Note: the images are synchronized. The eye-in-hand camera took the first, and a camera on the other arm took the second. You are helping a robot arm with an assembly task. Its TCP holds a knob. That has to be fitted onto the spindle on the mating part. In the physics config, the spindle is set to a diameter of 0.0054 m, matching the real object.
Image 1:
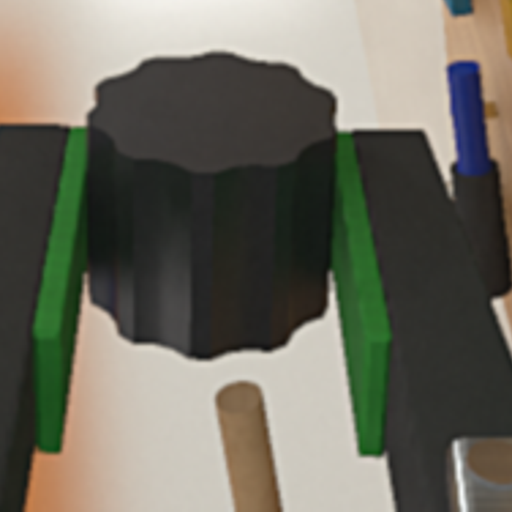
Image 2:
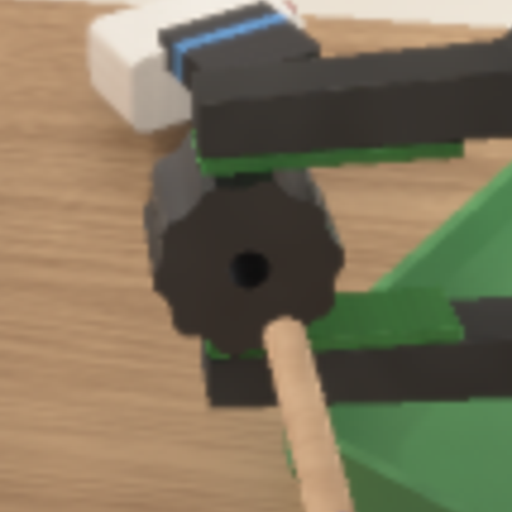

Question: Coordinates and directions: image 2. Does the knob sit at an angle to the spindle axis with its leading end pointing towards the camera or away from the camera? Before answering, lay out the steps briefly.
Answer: Leading end at [249, 270]
20 mm back along its center line: [232, 207]
If it were straight, that would be at [229, 187]
The difference has a component of 19.1 px away from the camera
At about 5.54 px/mm, that's 19.1 / 5.54 = 3.4 mm
Its back end leans asin(3.4 / 20) = 10° that way, so its leading end points towards the camera
Final answer: towards
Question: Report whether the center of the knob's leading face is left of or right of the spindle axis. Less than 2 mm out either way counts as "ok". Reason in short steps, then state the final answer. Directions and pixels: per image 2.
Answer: Leading end at [249, 270], spindle at [284, 335]
Gap along the axis ≈ 12.8 mm
Pushed straight on, it lands at [263, 329]
Its miss has a component of 19.1 px left
Scale that way ≈ 7.65 px/mm
Offset = 19.1 / 7.65 = 2.5 mm
Final answer: left
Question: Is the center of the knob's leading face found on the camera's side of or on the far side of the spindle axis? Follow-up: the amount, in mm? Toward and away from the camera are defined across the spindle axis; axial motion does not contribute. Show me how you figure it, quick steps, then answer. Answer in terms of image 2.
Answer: Image 2: leading end at [249, 270], spindle at [284, 335]
Image 1: leading end at [209, 282], spindle at [238, 396]
Let g be the gap along the axis, d the offset away from image 2's camera, and s the offset to the right in image 2
s ≈ -2.5 mm
In image 2 it looks 9.6 mm out along the axis: 0.65 g - 0.76 d - 0.01 s = 9.6
In image 1 it looks -0.9 mm across the axis (right is positive): 0.96 d - 0.29 s = -0.9
Solving: g = 12.8 mm, d = -1.7 mm
Final answer: camera's side, 1.7 mm
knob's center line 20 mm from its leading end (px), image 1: [213, 117]
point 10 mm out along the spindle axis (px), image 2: [272, 287]
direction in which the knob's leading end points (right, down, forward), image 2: [0.06, 0.31, -0.95]
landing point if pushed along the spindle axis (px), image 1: [227, 381]
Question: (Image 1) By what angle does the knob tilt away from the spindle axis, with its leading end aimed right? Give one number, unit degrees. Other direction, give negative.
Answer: -10
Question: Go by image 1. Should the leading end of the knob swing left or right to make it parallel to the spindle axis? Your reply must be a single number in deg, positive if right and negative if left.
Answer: +10
